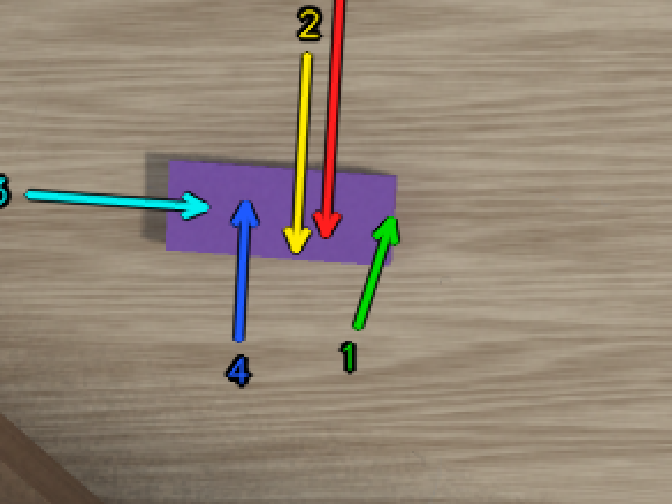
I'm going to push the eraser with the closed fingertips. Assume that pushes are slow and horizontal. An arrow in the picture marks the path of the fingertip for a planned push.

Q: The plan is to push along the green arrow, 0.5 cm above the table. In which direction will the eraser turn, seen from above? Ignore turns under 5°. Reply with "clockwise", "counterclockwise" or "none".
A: counterclockwise
